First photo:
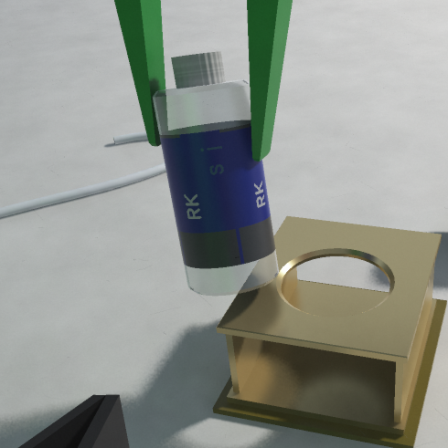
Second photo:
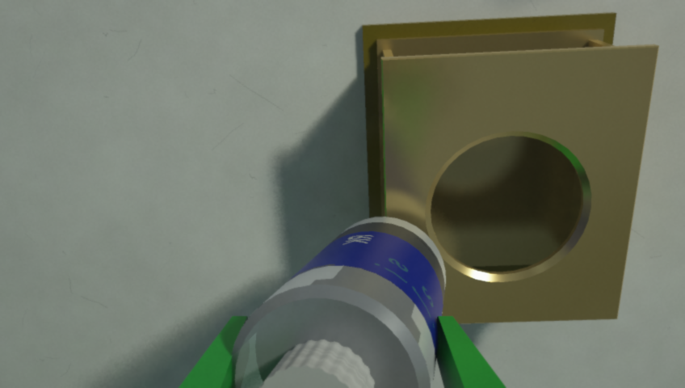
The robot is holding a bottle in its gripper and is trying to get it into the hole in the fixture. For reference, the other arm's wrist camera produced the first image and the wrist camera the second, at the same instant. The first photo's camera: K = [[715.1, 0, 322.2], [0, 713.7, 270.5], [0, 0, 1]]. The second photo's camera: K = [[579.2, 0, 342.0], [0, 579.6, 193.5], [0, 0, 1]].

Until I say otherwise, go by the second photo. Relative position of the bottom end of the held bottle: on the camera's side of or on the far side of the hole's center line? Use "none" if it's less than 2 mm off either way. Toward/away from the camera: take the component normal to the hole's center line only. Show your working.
The second photo: leading end at (384, 275), hole at (507, 210)
The first photo: leading end at (234, 281), hole at (335, 280)
Let g be the gap along the axis, d the offset away from the second photo's camera, and s the offset to the right in the second photo
s ≈ -44.3 mm
In the second photo it looks -0.6 mm out along the axis: 0.47 g + 0.86 d + 0.21 s = -0.6
In the first photo it looks 0.4 mm out along the axis: 0.82 g - 0.58 d = 0.4
Solving: g = 5.5 mm, d = 7.1 mm
=> far side

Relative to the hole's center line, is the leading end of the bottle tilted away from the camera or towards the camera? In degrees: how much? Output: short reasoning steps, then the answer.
Leading end at (384, 275)
50 mm back along its center line: (357, 327)
If it were straight, that would be at (393, 377)
The difference has a component of 51.0 px towards the camera
At about 3.37 px/mm, that's 51.0 / 3.37 = 15.1 mm
Its tail end leans asin(15.1 / 50) = 18° that way, so its leading end points away from the camera
=> away, 18°

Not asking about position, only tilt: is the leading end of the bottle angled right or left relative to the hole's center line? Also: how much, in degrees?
right, 5°

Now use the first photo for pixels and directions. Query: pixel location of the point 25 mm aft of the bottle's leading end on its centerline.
(225, 226)

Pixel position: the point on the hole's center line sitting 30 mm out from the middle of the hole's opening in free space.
(333, 223)

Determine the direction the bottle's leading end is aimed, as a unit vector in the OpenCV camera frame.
[0.12, 0.95, 0.29]

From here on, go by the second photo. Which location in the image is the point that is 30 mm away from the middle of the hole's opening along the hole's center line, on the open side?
(533, 254)

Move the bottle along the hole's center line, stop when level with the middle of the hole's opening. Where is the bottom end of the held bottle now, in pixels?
(384, 266)

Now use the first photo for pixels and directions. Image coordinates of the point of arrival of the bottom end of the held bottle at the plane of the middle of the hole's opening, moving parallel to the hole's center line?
(235, 292)

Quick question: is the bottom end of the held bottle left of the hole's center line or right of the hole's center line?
left

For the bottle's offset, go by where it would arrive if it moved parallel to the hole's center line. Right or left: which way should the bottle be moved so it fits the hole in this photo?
right
